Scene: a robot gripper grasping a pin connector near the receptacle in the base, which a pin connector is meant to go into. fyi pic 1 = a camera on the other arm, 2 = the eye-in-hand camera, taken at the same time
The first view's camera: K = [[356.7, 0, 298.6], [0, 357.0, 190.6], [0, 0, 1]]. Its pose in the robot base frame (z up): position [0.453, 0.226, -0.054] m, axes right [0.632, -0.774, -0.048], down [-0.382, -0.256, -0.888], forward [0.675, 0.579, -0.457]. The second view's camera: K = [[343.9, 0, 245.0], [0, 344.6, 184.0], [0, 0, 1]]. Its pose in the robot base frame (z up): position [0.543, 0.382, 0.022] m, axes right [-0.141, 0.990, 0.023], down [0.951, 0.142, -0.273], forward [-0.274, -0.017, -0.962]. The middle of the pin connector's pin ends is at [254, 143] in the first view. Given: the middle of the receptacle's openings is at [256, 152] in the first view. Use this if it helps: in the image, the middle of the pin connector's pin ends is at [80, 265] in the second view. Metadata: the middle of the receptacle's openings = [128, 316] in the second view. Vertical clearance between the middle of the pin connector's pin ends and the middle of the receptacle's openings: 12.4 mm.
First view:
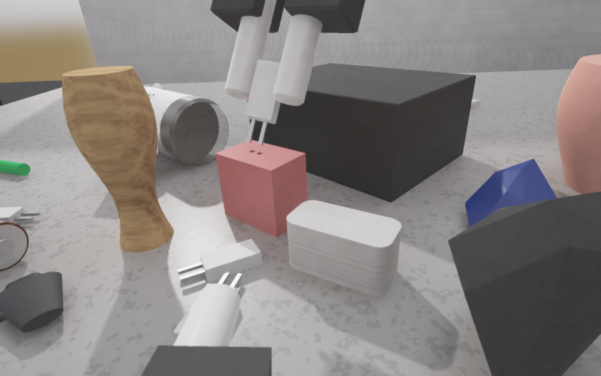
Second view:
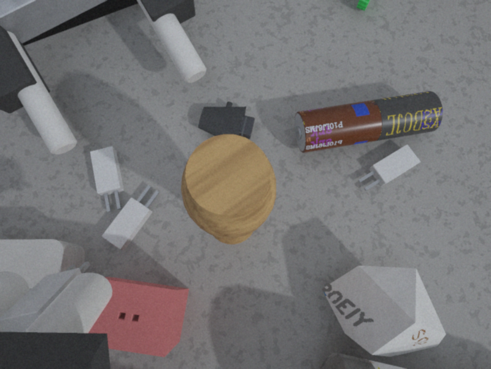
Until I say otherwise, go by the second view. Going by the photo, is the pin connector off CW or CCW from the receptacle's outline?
It's off 22° CCW.
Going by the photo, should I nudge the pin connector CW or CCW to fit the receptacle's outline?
Nudge it 22° CW.
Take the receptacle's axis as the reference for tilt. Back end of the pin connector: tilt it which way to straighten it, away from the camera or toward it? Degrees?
Toward the camera, 4°
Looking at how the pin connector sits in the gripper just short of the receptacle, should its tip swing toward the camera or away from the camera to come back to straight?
Its tip should swing 4° away from the camera.
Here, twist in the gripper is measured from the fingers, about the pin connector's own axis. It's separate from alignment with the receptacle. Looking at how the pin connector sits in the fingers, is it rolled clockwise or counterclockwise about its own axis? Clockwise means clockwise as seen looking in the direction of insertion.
counterclockwise
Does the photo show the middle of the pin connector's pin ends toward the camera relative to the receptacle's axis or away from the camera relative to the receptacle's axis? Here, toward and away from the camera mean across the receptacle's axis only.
away
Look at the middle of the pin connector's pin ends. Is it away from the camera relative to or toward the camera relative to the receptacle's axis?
away
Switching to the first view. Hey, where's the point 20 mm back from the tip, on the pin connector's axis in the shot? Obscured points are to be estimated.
[266, 94]
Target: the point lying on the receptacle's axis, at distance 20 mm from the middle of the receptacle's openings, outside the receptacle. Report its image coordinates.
[251, 110]
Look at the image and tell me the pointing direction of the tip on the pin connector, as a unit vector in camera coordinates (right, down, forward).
[-0.24, 0.97, 0.02]
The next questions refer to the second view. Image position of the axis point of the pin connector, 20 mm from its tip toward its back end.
[48, 298]
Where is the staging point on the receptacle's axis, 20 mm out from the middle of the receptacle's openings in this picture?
[109, 322]
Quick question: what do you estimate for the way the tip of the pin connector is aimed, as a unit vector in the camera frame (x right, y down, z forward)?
[0.00, -0.25, 0.97]
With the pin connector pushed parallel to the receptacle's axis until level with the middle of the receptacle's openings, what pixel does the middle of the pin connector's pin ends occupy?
[94, 266]
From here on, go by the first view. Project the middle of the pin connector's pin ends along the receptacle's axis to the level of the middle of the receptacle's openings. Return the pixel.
[257, 171]
